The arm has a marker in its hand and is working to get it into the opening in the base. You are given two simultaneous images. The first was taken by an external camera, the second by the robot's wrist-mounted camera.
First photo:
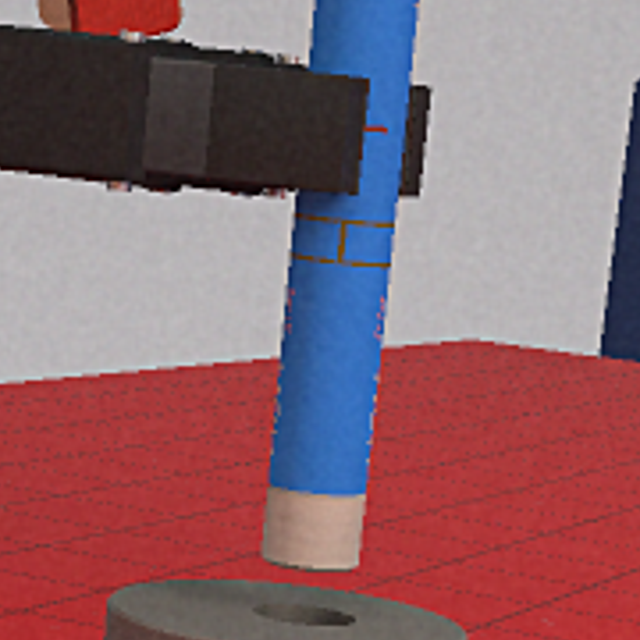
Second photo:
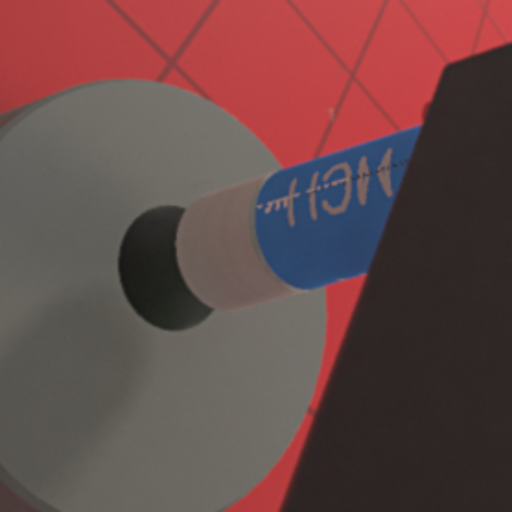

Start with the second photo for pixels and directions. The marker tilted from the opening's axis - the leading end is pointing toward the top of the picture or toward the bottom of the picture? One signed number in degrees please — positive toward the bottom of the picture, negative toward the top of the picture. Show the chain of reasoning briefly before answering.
Leading end at (221, 252)
30 mm back along its center line: (386, 201)
If it were straight, that would be at (386, 201)
The difference has a component of 0.6 px toward the bottom of the picture
At about 6.77 px/mm, that's 0.6 / 6.77 = 0.1 mm
Its rear end leans asin(0.1 / 30) = 0° that way
=> 0

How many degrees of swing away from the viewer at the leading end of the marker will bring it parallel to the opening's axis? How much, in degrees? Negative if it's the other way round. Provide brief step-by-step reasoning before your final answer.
Leading end at (221, 252)
30 mm back along its center line: (386, 201)
If it were straight, that would be at (386, 201)
The difference has a component of 0.3 px away from the viewer
At about 4.04 px/mm, that's 0.3 / 4.04 = 0.1 mm
Its rear end leans asin(0.1 / 30) = 0° that way
=> 0

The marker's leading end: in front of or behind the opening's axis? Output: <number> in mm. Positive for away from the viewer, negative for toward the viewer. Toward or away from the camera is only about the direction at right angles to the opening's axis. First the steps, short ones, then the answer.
The second photo: leading end at (221, 252), opening at (175, 266)
The first photo: leading end at (309, 564), opening at (304, 615)
Let g be the gap along the axis, d the offset away from the second photo's camera, and s the offset downward in the second photo
s ≈ -0.1 mm
In the second photo it looks 6.4 mm out along the axis: 0.71 g + 0.71 d = 6.4
In the first photo it looks 9.7 mm out along the axis: 0.98 g - 0.16 d - 0.08 s = 9.7
Solving: g = 9.8 mm, d = -0.8 mm
=> -0.8
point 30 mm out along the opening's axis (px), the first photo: (321, 459)
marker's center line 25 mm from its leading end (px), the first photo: (322, 433)
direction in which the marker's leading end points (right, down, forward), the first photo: [-0.10, 0.95, 0.28]
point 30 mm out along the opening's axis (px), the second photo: (333, 218)
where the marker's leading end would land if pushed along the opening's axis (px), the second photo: (171, 267)
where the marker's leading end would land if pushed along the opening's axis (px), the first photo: (303, 614)
